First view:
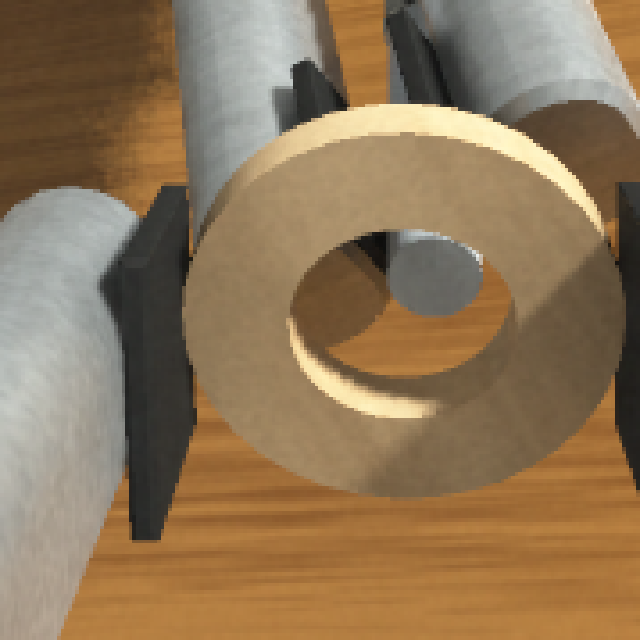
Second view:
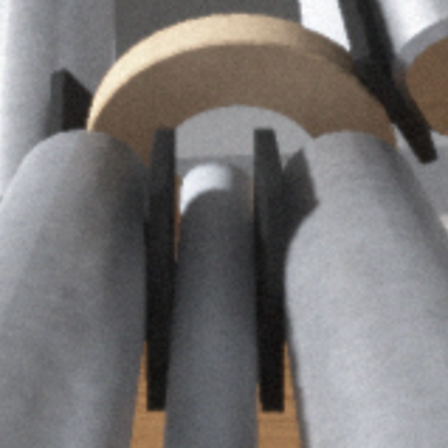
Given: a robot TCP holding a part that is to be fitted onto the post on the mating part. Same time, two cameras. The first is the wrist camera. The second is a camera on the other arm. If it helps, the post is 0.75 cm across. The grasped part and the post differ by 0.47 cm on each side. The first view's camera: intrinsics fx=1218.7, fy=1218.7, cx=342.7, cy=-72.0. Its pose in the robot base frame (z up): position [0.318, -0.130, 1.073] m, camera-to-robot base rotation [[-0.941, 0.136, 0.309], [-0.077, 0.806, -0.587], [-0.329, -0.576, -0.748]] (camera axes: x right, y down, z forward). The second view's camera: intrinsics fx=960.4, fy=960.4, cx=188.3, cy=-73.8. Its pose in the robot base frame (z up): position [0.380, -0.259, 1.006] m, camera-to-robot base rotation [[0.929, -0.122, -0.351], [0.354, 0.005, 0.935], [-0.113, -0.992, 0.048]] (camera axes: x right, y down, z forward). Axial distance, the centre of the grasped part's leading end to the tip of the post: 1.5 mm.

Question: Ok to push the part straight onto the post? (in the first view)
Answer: Yes. It's lined up and straight, so push it straight on.
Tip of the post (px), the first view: (434, 278)
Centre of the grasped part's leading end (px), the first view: (402, 288)
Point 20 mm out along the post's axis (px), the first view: (445, 475)
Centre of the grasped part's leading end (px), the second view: (239, 170)
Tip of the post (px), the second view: (218, 189)
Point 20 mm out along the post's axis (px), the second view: (221, 72)
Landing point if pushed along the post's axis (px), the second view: (239, 180)
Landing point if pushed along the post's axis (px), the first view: (402, 276)
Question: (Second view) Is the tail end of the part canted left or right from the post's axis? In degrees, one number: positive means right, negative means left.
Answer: -0.3
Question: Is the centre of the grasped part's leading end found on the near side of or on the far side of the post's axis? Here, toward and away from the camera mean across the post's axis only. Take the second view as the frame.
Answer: Near side
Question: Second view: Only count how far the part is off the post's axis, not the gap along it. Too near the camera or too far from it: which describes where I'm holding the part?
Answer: Too near the camera.
